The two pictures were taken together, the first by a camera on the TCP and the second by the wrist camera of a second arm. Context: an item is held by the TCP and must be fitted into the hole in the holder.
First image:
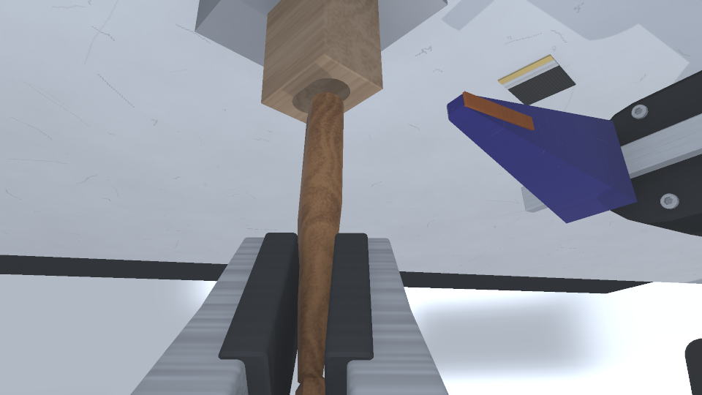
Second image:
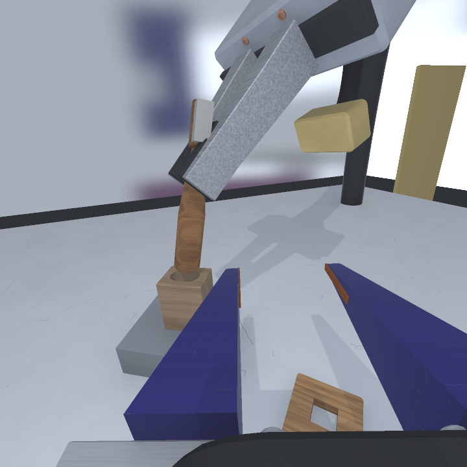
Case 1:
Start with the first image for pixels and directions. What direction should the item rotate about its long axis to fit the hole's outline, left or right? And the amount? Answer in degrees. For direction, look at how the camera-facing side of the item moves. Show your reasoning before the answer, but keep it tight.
Across its leading end, its midline runs from (315, 103) to (334, 106)
Matched to the hole, that would run from (317, 100) to (332, 110)
So it's rolled about 29° left
So: 29° right

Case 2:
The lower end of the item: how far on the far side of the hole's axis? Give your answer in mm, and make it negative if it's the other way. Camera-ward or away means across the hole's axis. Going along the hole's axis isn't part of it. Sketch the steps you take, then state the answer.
The first image: leading end at (325, 105), hole at (320, 97)
The second image: leading end at (186, 271), hole at (184, 275)
Let g be the gap along the axis, d the offset away from the first image's camera, and s the offset to the right in the first image
s ≈ 1.4 mm
In the first image it looks 2.3 mm out along the axis: 0.82 g + 0.58 d = 2.3
In the second image it looks 1.5 mm across the axis (right is positive): -0.98 d + 0.22 s = 1.5
Solving: g = 3.7 mm, d = -1.2 mm
So: -1.2

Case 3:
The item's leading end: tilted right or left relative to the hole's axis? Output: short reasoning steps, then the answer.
Leading end at (325, 105)
50 mm back along its center line: (317, 252)
If it were straight, that would be at (324, 270)
The difference has a component of 7.5 px left
At about 4.13 px/mm, that's 7.5 / 4.13 = 1.8 mm
Its tail end leans asin(1.8 / 50) = 2° that way, so its leading end points right
So: right

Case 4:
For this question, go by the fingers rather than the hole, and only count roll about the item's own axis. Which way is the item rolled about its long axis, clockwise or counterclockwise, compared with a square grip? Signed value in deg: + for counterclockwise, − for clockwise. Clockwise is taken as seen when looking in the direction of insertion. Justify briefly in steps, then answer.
Across its leading end, its midline runs from (315, 103) to (334, 106)
Square in the fingers, that would run from (315, 105) to (334, 105)
So it's rolled about 14° clockwise
So: -14

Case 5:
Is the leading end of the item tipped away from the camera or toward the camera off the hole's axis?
away

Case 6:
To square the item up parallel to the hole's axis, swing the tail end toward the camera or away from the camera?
away
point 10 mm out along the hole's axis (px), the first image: (320, 125)
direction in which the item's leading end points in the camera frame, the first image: [0.00, -0.80, 0.60]
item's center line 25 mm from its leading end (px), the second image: (189, 235)
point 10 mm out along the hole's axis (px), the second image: (182, 262)
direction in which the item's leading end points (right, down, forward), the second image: [-0.13, 0.97, 0.22]
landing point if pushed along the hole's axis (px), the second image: (187, 276)
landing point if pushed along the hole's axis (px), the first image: (325, 94)
